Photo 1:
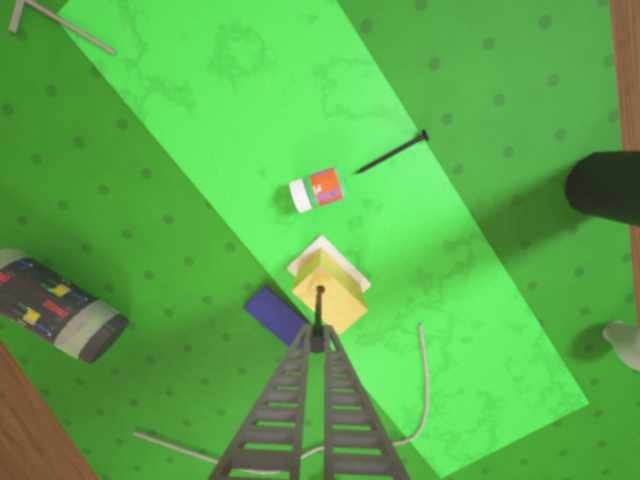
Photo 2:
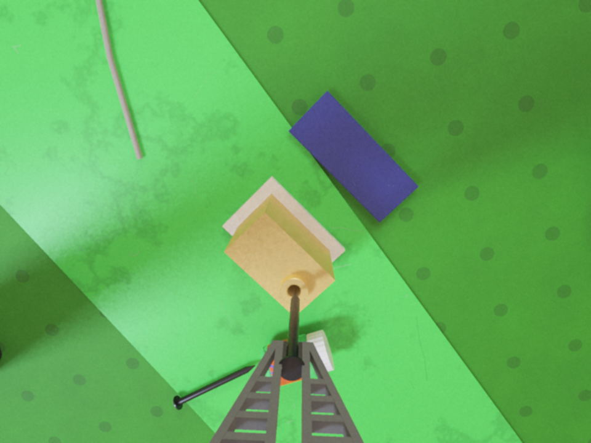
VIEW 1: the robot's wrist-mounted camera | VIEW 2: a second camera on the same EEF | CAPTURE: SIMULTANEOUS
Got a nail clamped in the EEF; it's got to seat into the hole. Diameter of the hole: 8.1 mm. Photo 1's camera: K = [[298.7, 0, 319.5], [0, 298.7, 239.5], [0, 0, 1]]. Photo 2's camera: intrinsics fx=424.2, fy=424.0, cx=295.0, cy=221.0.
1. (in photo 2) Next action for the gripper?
It's lined up and straight, so slide it straight in.
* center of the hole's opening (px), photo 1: [320, 289]
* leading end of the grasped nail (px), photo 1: [319, 291]
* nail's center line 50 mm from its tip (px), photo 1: [318, 324]
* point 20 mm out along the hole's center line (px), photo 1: [319, 300]
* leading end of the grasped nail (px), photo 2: [295, 294]
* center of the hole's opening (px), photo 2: [294, 291]
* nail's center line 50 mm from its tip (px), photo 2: [293, 340]
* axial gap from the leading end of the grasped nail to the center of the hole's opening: 4 mm
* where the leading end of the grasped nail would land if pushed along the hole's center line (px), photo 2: [295, 291]
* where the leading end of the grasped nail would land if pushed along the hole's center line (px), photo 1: [319, 289]
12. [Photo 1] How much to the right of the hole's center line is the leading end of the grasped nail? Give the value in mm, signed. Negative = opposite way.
-1
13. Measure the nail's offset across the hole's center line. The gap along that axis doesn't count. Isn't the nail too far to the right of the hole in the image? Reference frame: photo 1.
No
